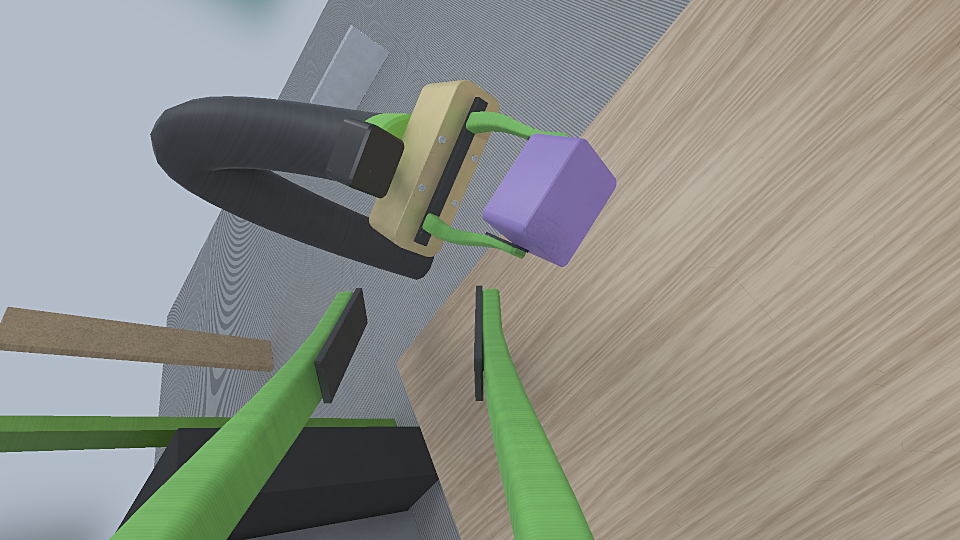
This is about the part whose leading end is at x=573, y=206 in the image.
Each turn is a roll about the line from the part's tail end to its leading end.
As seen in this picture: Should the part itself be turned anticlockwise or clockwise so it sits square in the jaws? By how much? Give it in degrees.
Anticlockwise, 11°
